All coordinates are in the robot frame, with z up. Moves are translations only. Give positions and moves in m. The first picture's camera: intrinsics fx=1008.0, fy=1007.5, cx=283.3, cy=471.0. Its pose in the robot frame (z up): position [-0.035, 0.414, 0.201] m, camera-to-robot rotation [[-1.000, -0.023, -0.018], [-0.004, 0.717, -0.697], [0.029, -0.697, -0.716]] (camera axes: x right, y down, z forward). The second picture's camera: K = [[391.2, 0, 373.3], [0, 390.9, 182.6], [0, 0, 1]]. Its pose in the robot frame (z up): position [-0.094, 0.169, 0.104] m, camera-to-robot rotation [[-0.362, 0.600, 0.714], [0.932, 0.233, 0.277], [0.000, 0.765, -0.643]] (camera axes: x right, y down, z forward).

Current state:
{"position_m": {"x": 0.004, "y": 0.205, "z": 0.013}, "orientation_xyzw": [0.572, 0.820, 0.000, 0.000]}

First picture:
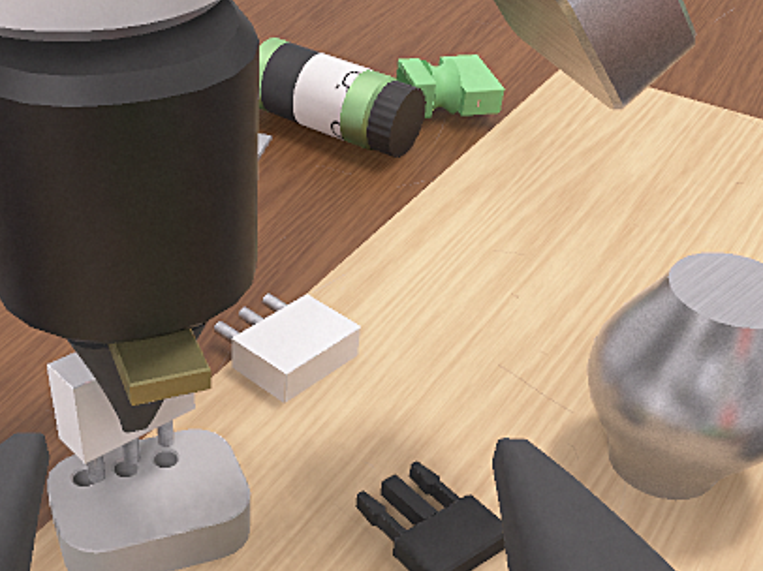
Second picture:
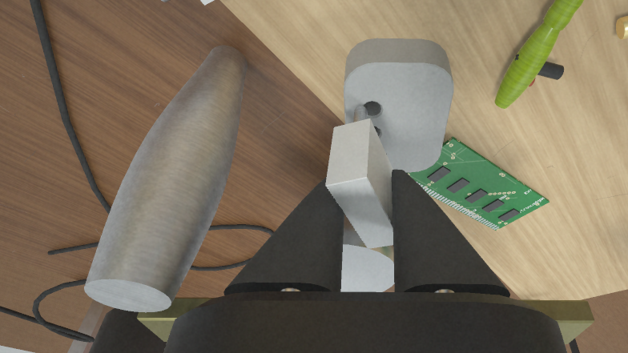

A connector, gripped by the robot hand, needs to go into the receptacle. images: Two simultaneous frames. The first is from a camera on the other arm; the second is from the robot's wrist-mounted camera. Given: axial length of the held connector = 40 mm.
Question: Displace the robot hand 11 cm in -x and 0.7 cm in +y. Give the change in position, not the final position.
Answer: {"x": -0.110, "y": 0.007, "z": 0.000}
